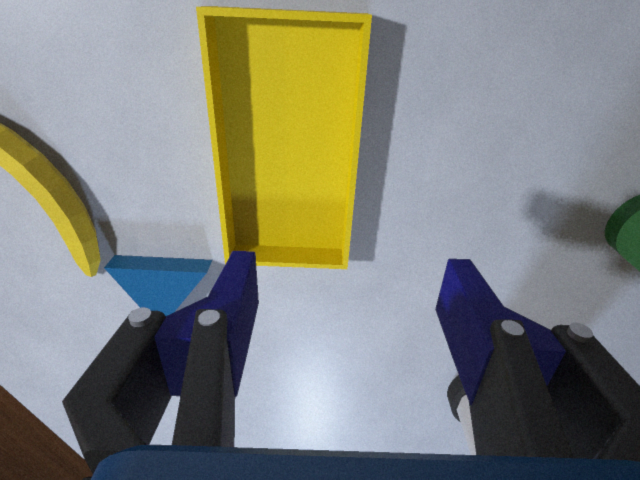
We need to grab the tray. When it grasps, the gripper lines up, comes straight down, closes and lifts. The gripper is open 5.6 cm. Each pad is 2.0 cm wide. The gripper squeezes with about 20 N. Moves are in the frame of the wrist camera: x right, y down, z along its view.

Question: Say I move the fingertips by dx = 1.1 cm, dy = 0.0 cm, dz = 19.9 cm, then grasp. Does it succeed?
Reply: No.
